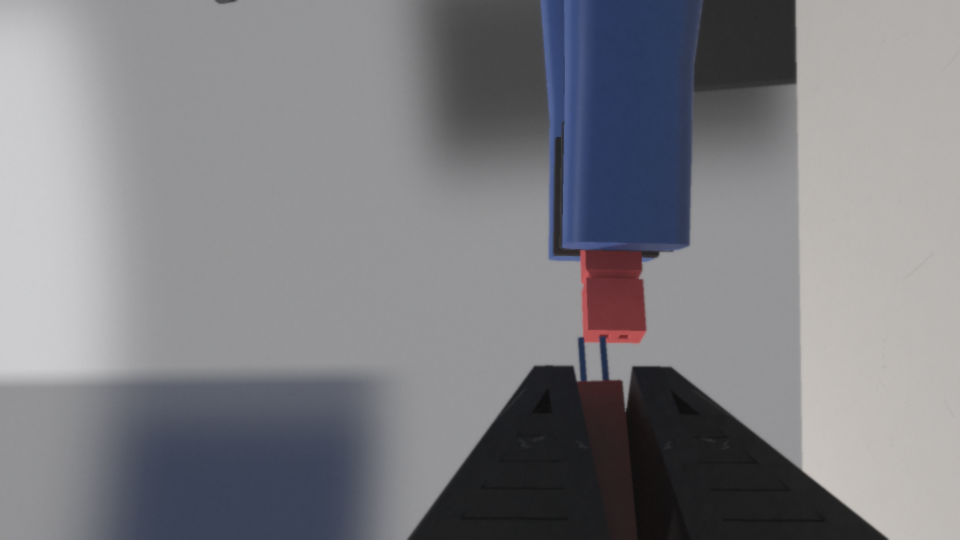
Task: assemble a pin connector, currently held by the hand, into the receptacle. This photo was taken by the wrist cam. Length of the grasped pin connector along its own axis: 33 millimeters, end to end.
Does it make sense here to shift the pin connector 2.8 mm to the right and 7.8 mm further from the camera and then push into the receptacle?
No. Tilt the pin connector's rear end 7.8 degrees further from the camera, pivoting on its tip. Turn it 6.5 degrees clockwise, as seen from its rear end. Then make that move, and push it straight in.

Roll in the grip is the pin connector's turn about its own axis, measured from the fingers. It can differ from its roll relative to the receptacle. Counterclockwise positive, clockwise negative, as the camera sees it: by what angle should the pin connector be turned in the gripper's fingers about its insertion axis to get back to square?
-6.5°

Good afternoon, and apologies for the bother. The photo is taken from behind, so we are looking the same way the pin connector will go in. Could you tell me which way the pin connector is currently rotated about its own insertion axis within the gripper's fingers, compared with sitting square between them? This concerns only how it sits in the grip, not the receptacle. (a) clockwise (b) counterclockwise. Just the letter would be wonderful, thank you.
b
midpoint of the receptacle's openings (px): [614, 336]
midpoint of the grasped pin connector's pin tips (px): [591, 338]
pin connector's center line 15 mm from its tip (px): [600, 460]
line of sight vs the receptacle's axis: 71.0 degrees
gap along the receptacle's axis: 2.8 mm
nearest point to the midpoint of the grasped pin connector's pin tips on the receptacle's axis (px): [615, 357]
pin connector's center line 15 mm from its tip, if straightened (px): [596, 465]
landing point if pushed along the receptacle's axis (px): [590, 316]
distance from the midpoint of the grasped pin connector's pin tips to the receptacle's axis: 8.3 mm
